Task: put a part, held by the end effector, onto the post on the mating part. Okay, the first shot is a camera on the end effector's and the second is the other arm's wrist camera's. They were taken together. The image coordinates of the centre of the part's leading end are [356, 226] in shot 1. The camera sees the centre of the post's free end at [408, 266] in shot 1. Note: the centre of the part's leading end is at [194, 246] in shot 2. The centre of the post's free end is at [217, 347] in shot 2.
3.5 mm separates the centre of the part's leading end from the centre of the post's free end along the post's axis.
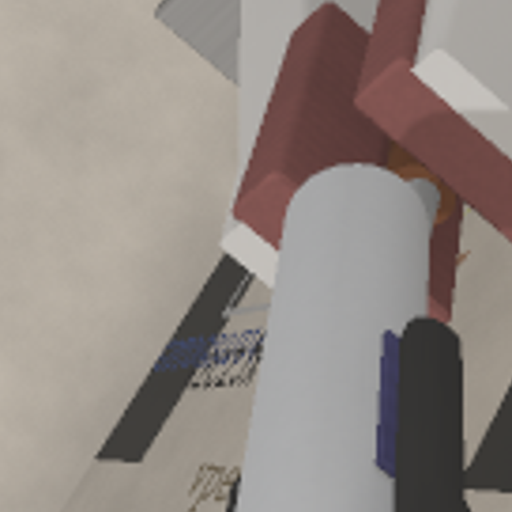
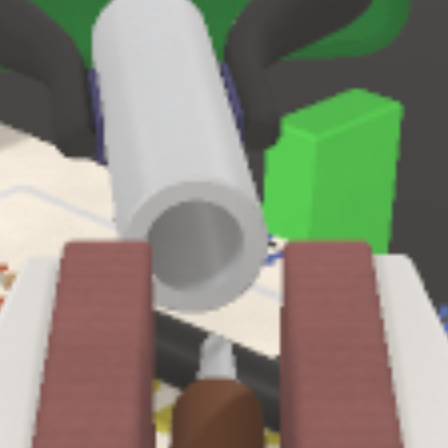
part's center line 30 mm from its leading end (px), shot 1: [336, 456]
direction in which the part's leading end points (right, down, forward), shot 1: [-0.02, -0.36, 0.93]
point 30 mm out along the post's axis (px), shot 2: [217, 195]
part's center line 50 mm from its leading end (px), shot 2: [149, 43]
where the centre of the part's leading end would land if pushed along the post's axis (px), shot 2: [194, 265]
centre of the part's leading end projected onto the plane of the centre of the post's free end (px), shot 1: [361, 203]

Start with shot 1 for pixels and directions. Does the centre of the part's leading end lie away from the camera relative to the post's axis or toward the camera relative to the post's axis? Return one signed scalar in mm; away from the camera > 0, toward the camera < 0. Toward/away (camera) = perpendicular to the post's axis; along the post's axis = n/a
-6

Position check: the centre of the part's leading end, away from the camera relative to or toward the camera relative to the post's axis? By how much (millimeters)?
toward, 6 mm

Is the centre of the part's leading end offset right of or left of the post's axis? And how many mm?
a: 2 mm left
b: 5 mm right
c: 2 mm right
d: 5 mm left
d

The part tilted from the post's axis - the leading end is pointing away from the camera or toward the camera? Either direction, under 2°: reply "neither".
away

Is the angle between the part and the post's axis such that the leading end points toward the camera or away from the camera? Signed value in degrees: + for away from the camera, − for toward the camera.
4.6
